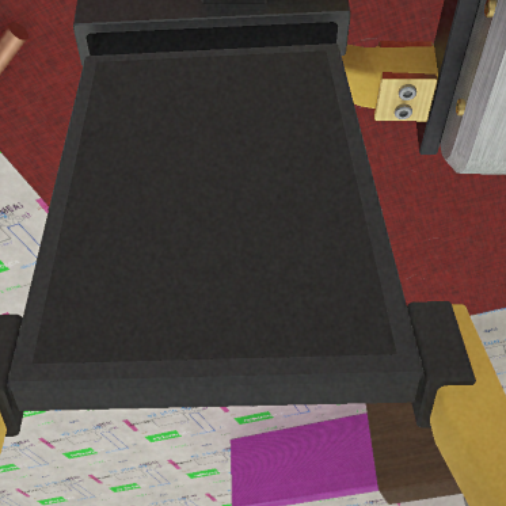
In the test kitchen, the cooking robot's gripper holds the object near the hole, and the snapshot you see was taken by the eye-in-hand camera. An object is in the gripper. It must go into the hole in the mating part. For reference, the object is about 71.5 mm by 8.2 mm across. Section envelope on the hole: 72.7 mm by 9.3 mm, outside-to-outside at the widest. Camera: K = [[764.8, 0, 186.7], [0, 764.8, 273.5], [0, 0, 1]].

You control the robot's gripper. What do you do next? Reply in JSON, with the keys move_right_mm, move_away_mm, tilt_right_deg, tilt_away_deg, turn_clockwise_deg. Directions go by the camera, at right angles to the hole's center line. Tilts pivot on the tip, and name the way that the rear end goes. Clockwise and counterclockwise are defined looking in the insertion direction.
{"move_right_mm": 0.1, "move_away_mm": 0.0, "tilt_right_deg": 0, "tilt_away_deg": 11, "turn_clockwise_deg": 0}
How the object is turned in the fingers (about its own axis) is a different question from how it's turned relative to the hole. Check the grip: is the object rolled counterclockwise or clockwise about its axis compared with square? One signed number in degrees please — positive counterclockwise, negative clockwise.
0
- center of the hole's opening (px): (211, 40)
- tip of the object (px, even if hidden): (211, 61)
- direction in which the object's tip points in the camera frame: [0.02, -0.69, 0.72]
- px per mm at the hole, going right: 3.4
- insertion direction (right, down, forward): [0.02, -0.82, 0.58]
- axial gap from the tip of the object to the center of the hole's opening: 9 mm
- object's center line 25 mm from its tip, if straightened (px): (211, 122)
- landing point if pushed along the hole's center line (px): (211, 40)
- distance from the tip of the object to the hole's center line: 0 mm
